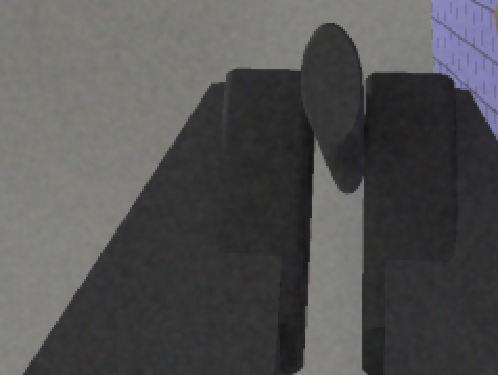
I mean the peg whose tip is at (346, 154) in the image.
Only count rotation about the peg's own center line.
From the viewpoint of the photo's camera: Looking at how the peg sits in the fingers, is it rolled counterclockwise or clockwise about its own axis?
counterclockwise
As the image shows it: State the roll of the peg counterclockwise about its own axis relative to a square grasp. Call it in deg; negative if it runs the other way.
4
